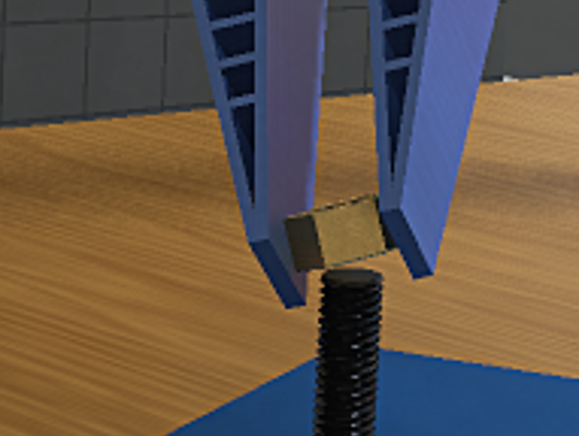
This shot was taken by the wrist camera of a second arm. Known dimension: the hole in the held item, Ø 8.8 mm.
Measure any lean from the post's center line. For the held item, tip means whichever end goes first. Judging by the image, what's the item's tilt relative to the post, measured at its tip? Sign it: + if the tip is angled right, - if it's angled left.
17°
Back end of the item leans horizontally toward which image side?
Left
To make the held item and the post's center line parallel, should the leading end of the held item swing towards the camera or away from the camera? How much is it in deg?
9° away
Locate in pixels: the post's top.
x=352, y=274
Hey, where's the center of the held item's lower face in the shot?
x=353, y=257
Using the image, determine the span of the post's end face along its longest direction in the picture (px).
63
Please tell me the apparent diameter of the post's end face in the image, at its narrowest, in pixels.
15
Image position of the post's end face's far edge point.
x=352, y=267
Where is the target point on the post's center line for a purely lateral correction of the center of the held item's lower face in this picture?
x=353, y=257
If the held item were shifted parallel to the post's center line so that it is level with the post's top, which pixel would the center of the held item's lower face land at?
x=352, y=274
